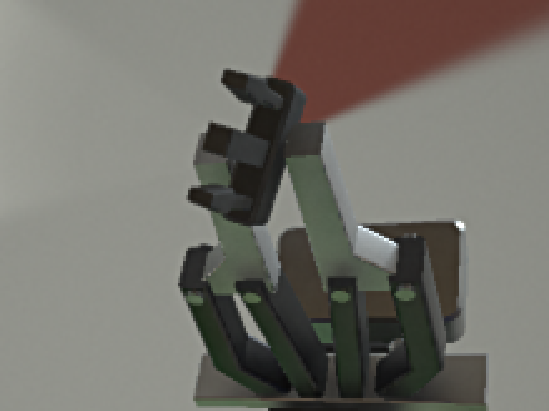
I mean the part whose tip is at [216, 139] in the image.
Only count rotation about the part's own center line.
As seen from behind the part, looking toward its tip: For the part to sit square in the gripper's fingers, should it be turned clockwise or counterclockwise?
clockwise
